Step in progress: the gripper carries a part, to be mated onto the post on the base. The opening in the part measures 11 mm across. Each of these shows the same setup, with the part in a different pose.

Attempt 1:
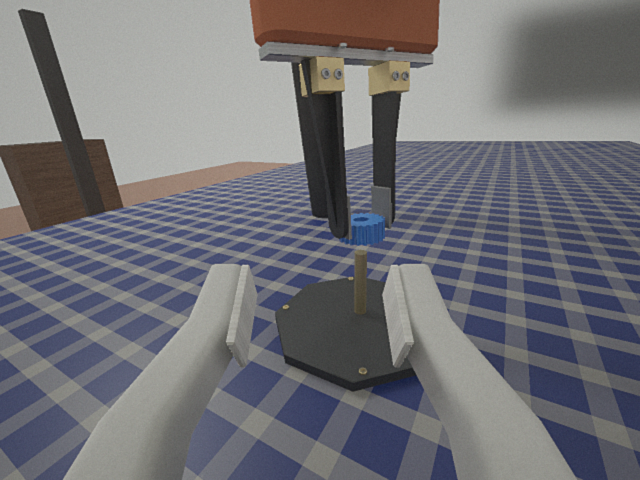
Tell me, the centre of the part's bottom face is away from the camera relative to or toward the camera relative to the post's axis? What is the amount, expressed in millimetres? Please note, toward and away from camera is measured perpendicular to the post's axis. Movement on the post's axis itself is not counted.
toward, 1 mm
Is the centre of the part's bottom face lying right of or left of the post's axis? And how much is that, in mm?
right, 1 mm
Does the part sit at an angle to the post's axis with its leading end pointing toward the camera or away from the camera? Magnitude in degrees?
toward, 2 degrees
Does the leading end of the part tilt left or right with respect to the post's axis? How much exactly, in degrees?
right, 3 degrees
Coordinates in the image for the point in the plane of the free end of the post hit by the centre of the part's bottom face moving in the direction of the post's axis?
[361, 252]
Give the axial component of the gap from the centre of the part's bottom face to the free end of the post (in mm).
12 mm

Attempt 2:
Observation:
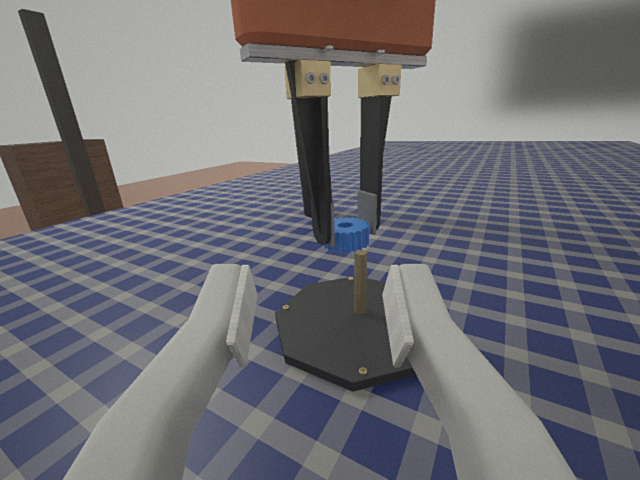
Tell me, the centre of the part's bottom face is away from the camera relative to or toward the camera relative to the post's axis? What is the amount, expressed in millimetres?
toward, 6 mm
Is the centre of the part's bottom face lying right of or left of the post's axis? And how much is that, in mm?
left, 10 mm
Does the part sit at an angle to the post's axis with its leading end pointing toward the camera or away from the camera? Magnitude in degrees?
away, 1 degree
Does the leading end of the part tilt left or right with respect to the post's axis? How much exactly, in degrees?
right, 1 degree
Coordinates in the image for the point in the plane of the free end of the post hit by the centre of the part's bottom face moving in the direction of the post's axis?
[346, 255]
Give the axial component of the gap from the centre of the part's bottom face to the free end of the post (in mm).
10 mm

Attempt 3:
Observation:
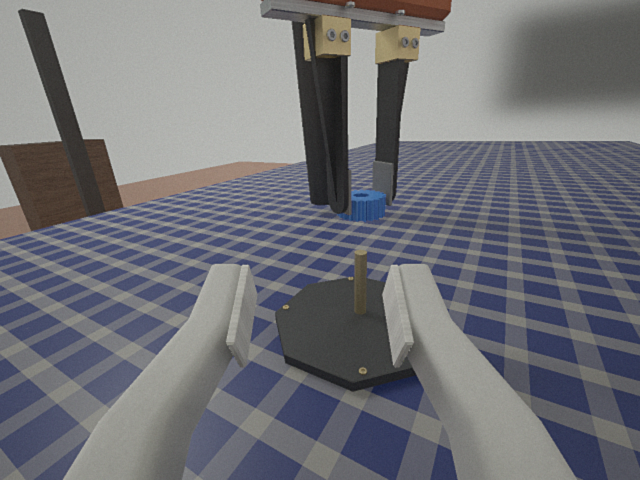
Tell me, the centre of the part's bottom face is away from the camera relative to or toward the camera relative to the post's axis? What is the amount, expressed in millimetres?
0 mm
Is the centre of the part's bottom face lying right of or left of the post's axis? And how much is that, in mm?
0 mm
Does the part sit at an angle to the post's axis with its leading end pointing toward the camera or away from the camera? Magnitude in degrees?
0 degrees
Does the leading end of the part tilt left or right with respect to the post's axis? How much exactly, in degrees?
0 degrees
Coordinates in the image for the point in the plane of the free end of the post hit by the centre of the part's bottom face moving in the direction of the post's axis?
[360, 252]
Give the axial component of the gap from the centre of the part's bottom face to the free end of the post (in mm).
29 mm

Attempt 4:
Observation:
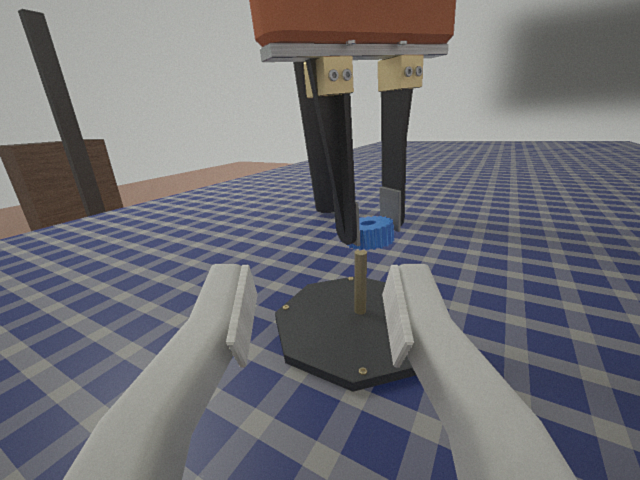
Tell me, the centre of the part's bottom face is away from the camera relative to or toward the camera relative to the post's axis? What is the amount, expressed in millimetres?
toward, 8 mm
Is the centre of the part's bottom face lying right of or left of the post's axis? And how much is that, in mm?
right, 7 mm
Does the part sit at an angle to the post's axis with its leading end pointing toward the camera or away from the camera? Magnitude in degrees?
toward, 2 degrees
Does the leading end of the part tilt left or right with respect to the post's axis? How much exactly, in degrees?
right, 7 degrees
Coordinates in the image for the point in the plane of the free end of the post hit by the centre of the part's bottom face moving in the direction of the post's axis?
[370, 256]
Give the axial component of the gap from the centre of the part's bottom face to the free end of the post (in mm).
12 mm

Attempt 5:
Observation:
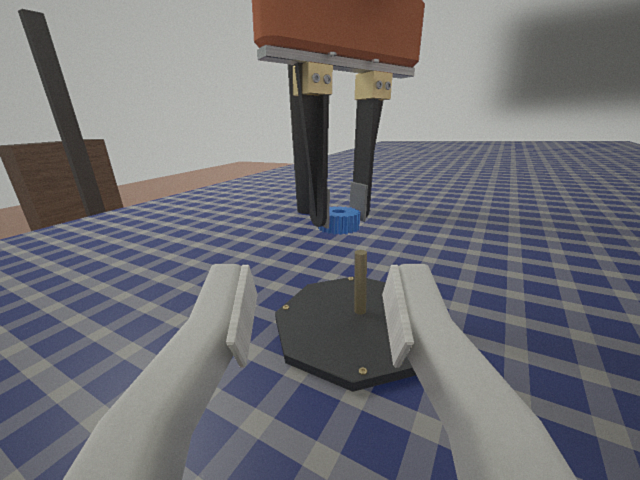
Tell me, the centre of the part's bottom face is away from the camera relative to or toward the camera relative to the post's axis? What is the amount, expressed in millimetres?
away, 21 mm
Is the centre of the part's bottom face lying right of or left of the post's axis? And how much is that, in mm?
left, 17 mm
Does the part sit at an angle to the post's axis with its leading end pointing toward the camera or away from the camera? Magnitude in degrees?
toward, 2 degrees
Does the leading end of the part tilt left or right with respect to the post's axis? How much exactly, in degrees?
left, 3 degrees
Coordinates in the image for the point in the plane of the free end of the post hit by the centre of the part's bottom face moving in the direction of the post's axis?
[338, 241]
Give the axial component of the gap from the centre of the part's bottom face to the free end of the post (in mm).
11 mm

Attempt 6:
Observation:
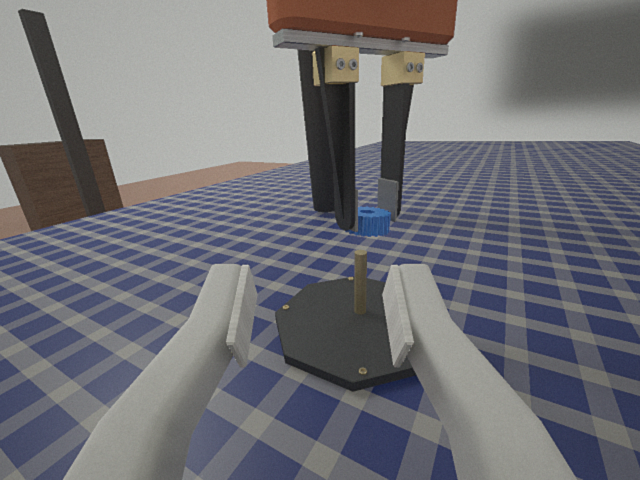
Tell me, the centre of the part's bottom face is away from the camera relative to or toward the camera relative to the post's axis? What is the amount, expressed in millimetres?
away, 2 mm
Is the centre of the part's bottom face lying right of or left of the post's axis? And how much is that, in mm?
right, 3 mm
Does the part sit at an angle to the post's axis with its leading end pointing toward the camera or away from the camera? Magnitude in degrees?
toward, 4 degrees
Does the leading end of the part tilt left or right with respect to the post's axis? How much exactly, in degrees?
left, 3 degrees
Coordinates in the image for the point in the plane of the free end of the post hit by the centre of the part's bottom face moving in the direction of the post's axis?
[365, 251]
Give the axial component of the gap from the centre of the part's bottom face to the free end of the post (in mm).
16 mm

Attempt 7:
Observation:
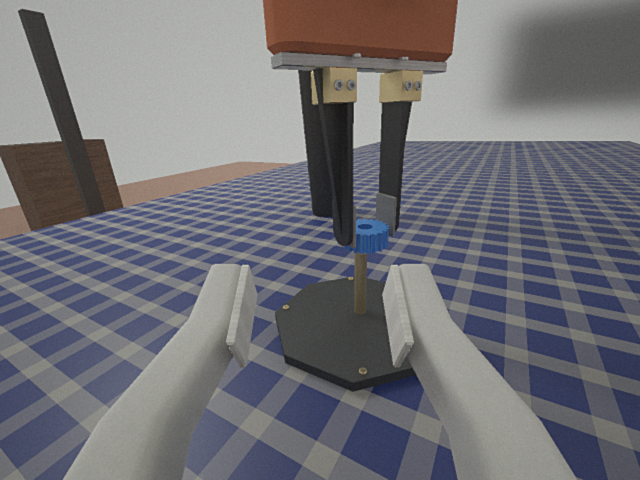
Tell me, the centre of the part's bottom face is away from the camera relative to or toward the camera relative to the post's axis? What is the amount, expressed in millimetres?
0 mm
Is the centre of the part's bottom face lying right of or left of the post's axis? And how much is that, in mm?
right, 3 mm
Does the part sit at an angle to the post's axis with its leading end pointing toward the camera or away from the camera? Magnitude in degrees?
away, 1 degree
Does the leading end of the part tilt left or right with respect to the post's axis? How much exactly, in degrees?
0 degrees
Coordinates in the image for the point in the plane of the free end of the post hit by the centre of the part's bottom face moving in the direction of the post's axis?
[364, 252]
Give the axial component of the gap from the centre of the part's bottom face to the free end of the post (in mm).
6 mm

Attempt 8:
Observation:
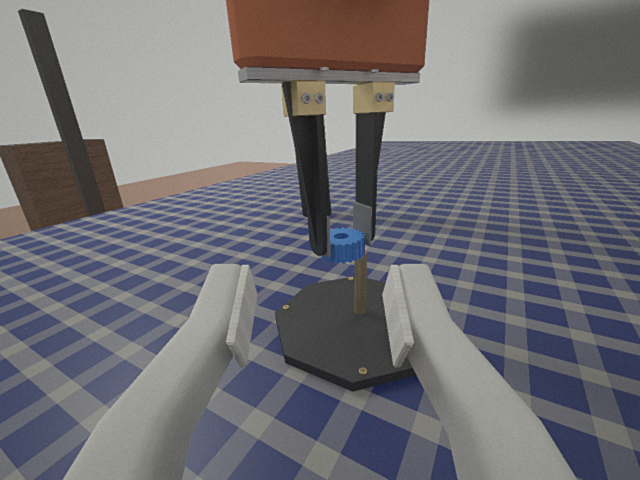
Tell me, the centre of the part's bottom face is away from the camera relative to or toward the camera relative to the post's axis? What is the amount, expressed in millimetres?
toward, 4 mm
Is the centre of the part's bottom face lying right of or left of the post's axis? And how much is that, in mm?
left, 14 mm
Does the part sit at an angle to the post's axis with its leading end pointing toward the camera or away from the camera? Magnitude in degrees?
away, 1 degree
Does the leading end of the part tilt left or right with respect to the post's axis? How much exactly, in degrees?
right, 2 degrees
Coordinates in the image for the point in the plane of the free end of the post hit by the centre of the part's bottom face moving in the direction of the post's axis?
[342, 254]
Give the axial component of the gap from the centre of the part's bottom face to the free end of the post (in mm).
1 mm
